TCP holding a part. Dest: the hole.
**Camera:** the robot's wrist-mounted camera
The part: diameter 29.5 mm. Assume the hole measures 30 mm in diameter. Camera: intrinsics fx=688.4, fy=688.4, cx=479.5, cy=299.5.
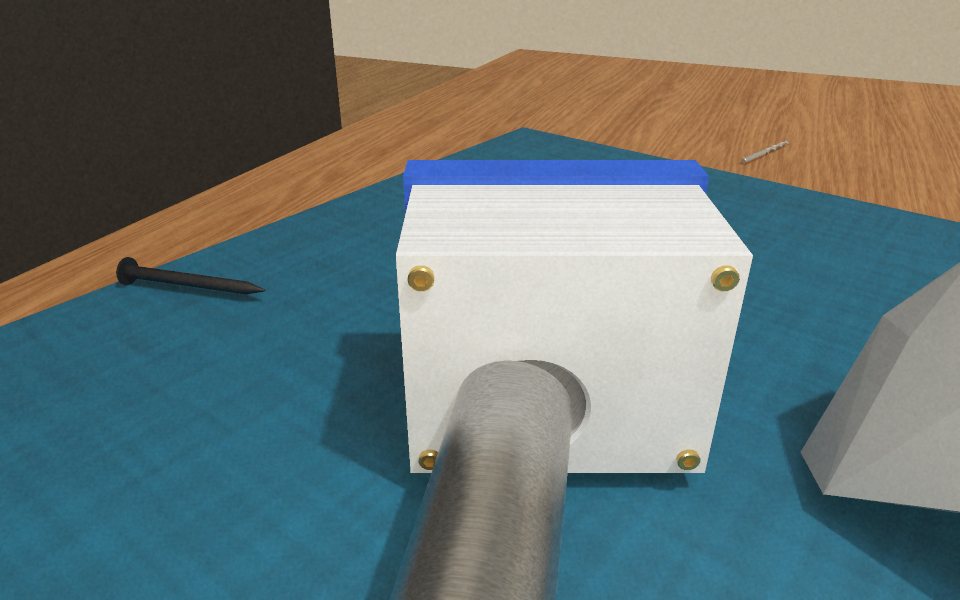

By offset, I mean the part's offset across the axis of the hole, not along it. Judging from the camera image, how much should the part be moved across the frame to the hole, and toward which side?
3.6 mm toward the right

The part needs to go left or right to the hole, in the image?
Right

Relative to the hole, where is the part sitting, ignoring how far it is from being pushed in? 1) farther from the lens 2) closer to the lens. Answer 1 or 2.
2

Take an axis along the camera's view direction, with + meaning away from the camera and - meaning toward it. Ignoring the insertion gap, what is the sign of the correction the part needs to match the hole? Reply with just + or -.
+

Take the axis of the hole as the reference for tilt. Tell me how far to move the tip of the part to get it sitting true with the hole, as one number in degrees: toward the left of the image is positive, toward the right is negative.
10°

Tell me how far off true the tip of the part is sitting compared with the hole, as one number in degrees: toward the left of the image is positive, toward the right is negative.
-10°
